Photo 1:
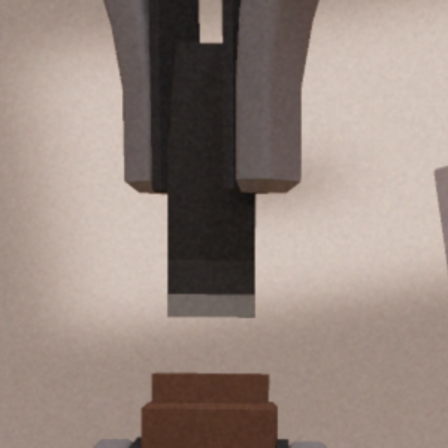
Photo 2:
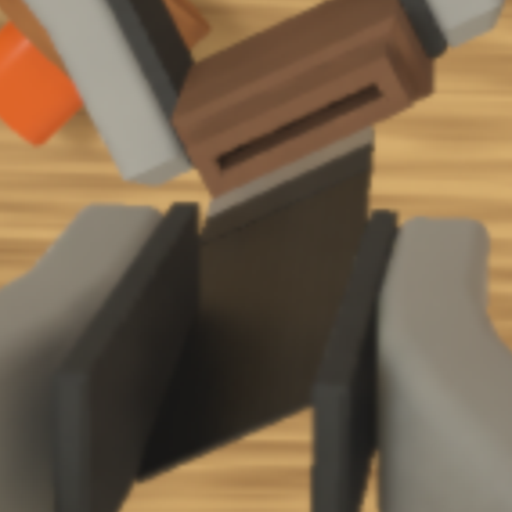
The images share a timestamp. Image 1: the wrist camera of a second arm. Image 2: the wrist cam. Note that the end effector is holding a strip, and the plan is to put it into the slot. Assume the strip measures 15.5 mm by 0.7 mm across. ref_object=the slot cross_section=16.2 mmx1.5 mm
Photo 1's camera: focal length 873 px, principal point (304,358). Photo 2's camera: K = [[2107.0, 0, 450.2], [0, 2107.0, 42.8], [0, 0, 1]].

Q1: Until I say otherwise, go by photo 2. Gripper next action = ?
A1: It's lined up and straight, so slide it straight in.

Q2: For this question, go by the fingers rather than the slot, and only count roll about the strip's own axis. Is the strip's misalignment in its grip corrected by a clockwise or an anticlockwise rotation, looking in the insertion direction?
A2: Clockwise

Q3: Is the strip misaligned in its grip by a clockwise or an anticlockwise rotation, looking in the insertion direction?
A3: Anticlockwise
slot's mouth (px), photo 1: (211,373)
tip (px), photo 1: (211,317)
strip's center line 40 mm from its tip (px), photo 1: (212,88)
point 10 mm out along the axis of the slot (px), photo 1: (211,316)
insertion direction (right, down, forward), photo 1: [-0.01, 1.00, 0.02]
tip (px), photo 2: (292,166)
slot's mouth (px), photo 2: (298,128)
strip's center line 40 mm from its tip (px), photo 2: (255,377)
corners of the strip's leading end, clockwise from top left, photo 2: (209,200), (371,125), (375,132), (213,207)
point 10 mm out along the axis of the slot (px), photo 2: (290,168)
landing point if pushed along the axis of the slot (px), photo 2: (299,127)
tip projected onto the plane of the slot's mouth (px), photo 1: (210,373)

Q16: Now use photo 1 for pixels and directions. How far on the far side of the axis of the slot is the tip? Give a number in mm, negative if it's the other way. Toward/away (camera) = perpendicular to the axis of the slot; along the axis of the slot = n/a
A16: 0.0
